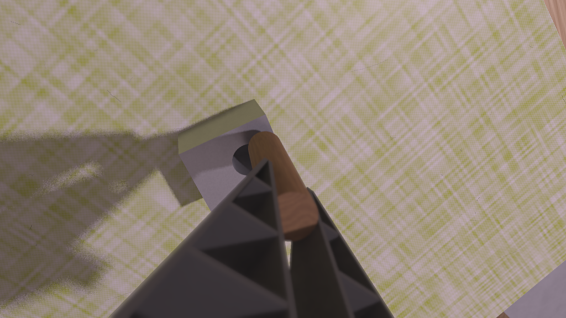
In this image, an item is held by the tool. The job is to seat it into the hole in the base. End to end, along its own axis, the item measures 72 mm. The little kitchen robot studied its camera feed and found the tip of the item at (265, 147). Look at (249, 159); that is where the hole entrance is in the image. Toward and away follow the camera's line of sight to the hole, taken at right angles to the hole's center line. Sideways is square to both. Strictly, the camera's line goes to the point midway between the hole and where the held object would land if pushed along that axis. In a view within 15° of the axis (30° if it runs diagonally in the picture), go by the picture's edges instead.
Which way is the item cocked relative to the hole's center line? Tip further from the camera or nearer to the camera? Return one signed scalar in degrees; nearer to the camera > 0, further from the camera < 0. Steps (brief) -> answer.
If it were straight, the item would be seen about 24° from end-on
It's seen about 17° from end-on
Its back end leans 24 - 17 = 7° nearer to the camera, so its tip points further from the camera
Final answer: -7
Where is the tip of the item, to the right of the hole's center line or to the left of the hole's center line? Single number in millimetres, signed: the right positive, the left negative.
+8.9
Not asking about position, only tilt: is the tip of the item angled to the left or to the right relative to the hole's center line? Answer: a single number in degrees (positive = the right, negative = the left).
+3
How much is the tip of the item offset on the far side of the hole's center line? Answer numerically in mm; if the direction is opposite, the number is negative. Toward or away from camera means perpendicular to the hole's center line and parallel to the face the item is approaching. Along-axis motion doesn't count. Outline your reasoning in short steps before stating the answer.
Tip at (265, 147), hole at (249, 159)
Gap along the axis ≈ 7.7 mm
Pushed straight in, it lands at (261, 141)
Its miss has a component of 10.7 px nearer to the camera
Scale that way ≈ 1.98 px/mm
Offset = 10.7 / 1.98 = 5.4 mm
Final answer: -5.4
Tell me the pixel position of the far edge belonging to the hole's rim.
(256, 173)
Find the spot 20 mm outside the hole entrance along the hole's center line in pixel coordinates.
(257, 177)
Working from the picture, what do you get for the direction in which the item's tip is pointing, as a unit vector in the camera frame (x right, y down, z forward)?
[-0.14, -0.29, 0.95]
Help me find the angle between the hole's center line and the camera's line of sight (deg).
24°
